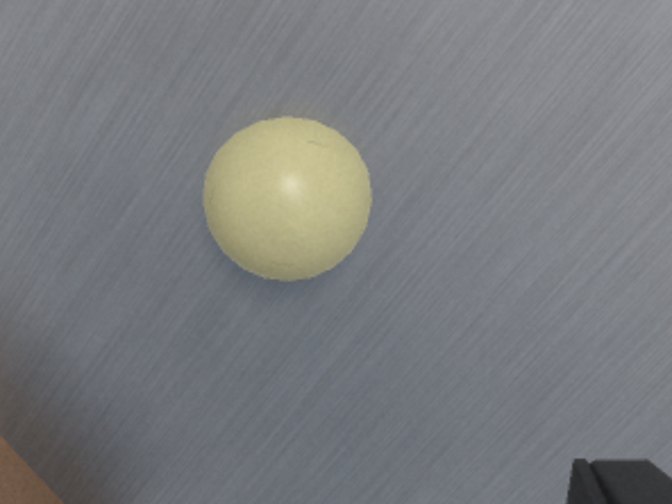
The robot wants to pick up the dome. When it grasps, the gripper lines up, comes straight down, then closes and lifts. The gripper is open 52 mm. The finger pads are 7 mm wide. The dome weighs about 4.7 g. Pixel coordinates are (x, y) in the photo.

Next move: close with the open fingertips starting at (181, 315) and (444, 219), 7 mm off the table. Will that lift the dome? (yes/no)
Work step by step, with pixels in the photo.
Way in: clear.
The fingers overlap it by 6 mm from their tips.
They meet a corner or a slope.
That's too steep for friction to hold.
Answer: no
